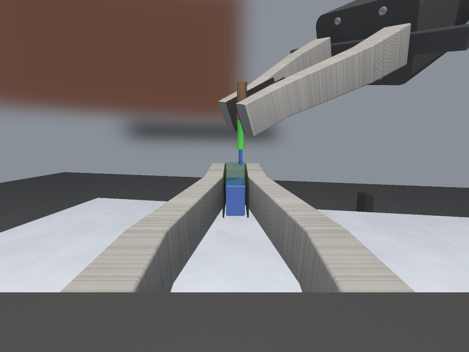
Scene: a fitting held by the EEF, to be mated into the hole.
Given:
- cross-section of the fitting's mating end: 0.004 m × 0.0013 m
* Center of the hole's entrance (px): [235, 165]
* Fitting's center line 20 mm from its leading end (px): [241, 132]
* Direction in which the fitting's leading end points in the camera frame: [-0.02, 0.98, 0.21]

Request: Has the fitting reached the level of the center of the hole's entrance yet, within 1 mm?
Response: Yes
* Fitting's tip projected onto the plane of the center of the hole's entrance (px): [240, 165]

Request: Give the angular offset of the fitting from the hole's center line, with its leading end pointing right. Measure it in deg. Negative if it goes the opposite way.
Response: -1

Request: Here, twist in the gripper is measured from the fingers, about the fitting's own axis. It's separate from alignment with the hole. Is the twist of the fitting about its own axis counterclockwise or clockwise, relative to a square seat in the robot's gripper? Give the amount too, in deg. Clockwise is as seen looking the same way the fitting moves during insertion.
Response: Unclear from this view: probably between 31° clockwise and 42° counterclockwise. A closer look or another angle would help.

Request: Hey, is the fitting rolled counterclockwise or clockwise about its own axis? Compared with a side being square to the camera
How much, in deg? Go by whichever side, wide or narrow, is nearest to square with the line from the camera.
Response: Hard to tell from this view: somewhere between 6° clockwise and 68° counterclockwise. A closer look or another angle would help.

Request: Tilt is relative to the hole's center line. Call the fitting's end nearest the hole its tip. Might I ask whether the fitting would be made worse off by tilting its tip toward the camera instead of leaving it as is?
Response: Yes

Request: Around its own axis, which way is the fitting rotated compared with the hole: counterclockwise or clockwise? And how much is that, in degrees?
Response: Can't tell exactly from this view: probably between 7° counterclockwise and 81° counterclockwise. I'd look again from closer, or from another side.
